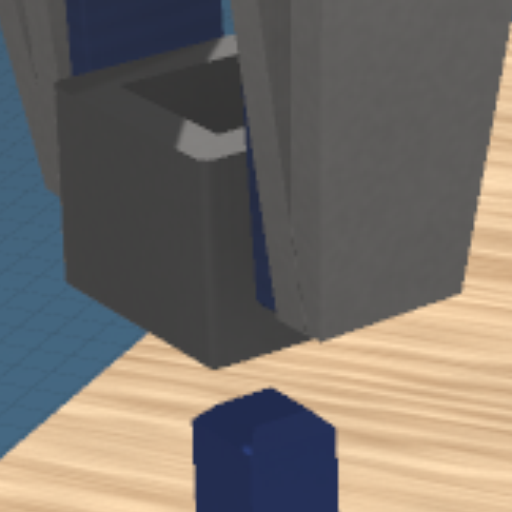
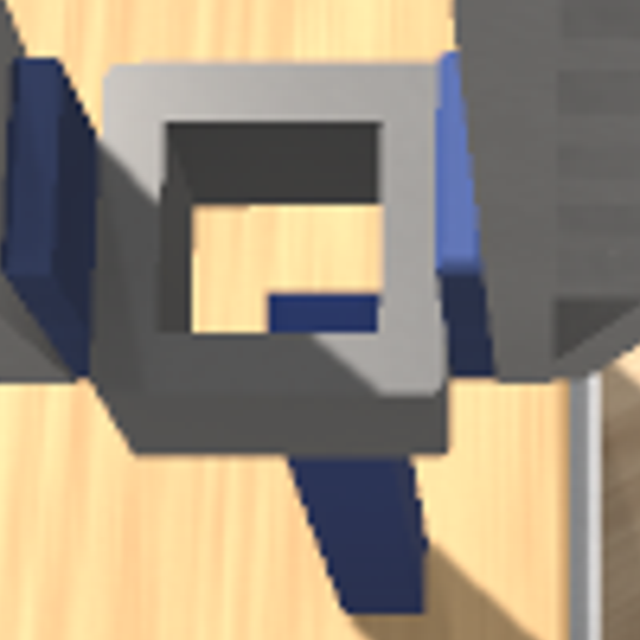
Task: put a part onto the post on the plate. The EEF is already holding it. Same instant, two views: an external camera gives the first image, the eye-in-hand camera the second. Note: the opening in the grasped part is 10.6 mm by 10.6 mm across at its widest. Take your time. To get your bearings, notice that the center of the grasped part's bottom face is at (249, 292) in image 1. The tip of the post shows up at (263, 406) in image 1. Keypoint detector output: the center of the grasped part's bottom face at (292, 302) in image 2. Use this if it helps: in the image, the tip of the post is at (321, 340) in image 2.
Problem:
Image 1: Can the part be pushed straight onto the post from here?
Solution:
Yes. It's lined up and straight, so slide it straight on.
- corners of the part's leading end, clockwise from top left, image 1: (60, 283), (284, 217), (444, 301), (212, 374)
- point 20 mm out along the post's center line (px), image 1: (252, 100)
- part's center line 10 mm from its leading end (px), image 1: (243, 138)
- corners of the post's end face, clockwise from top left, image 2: (285, 304), (359, 304), (358, 376), (283, 376)
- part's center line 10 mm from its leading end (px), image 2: (275, 244)
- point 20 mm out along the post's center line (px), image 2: (290, 225)
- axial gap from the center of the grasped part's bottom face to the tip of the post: 7.3 mm
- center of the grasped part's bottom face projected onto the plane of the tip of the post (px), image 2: (303, 341)
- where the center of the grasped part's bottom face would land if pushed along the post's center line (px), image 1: (253, 401)
